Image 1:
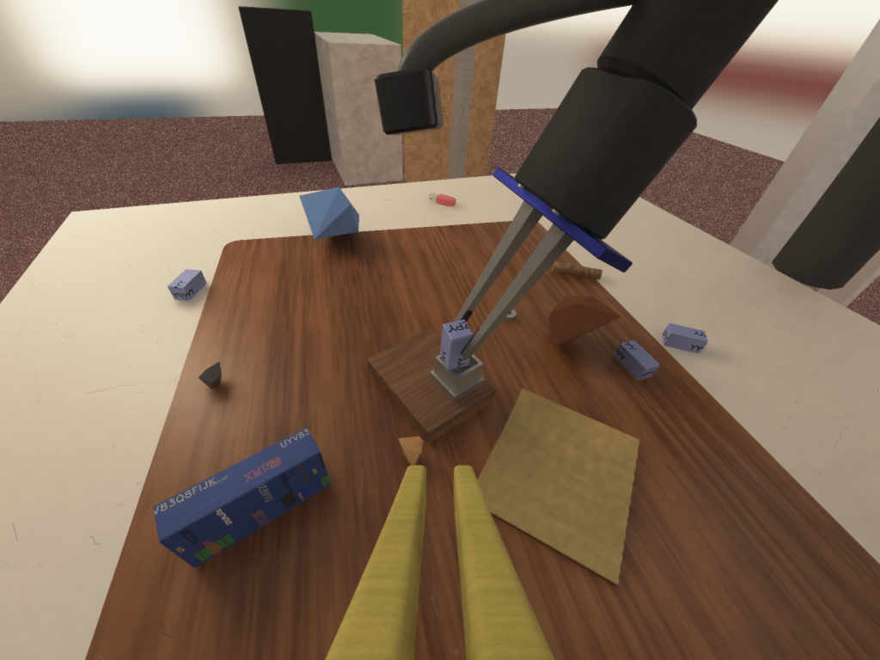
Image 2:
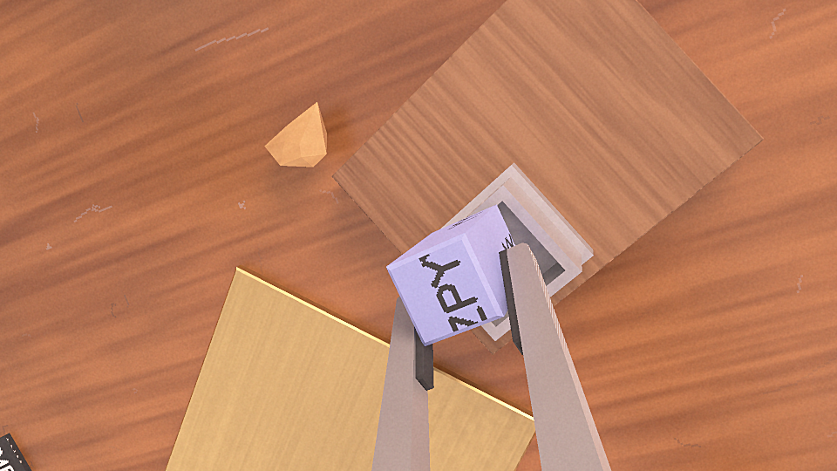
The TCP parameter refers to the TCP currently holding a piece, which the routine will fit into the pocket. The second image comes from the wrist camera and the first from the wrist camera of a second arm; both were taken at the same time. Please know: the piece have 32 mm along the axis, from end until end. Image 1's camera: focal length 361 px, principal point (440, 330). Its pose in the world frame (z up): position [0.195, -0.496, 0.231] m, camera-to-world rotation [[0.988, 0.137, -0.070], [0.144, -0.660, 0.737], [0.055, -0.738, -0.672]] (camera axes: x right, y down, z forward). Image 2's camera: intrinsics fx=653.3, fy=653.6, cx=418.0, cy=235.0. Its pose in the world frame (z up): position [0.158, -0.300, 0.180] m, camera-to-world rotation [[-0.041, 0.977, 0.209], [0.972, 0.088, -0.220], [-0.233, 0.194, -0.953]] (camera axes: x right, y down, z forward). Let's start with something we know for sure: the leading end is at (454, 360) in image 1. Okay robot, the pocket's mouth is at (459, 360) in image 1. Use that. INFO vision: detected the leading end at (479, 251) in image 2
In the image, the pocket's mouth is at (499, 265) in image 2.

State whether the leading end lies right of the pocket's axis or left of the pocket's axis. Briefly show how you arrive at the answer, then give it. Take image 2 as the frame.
Leading end at (479, 251), pocket at (499, 265)
Gap along the axis ≈ 3.7 mm
Pushed straight in, it lands at (482, 247)
Its miss has a component of 17.2 px left
Scale that way ≈ 4.49 px/mm
Offset = 17.2 / 4.49 = 3.8 mm
So: Left

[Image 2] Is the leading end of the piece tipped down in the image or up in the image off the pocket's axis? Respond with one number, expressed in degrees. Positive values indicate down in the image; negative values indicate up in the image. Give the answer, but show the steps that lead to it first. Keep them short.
Leading end at (479, 251)
30 mm back along its center line: (445, 289)
If it were straight, that would be at (455, 288)
The difference has a component of 1.8 px down in the image
At about 5.54 px/mm, that's 1.8 / 5.54 = 0.3 mm
Its back end leans asin(0.3 / 30) = 1° that way, so its leading end points up in the image
So: -1

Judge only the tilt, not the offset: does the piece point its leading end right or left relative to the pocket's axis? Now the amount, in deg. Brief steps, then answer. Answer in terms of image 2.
Leading end at (479, 251)
30 mm back along its center line: (445, 289)
If it were straight, that would be at (455, 288)
The difference has a component of 9.5 px left
At about 5.66 px/mm, that's 9.5 / 5.66 = 1.7 mm
Its back end leans asin(1.7 / 30) = 3° that way, so its leading end points right
So: Right, 3°

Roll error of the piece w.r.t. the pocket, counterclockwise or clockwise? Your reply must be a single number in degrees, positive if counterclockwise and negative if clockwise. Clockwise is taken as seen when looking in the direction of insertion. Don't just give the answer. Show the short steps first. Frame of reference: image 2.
Across its leading end, its midline runs from (466, 221) to (493, 280)
Matched to the pocket, that would run from (458, 226) to (501, 275)
So it's rolled about 17° clockwise
So: -17

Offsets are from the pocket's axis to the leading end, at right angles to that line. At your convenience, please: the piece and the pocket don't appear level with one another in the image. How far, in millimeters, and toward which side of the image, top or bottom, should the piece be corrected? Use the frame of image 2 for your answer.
Toward the bottom, 3.8 mm

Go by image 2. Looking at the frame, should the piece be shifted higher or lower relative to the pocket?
Lower

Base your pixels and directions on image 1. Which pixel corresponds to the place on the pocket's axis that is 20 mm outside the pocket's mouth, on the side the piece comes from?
(461, 340)

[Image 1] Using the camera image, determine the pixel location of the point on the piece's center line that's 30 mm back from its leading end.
(458, 331)

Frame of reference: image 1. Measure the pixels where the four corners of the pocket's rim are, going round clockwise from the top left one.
(439, 357), (460, 346), (478, 362), (457, 375)

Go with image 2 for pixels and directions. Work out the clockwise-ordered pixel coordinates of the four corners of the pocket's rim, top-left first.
(435, 259), (502, 200), (565, 270), (495, 326)

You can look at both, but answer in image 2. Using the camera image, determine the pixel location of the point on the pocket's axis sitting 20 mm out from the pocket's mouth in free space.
(487, 289)

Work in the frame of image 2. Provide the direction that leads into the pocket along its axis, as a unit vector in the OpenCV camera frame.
[0.23, -0.19, 0.95]

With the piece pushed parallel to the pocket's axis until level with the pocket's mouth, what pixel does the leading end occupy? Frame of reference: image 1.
(453, 363)

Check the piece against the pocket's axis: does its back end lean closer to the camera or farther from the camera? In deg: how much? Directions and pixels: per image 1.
Closer, 3°

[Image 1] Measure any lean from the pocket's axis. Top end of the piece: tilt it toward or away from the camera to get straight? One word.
away

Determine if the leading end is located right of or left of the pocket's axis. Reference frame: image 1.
Left

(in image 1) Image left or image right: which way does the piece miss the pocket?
Image left
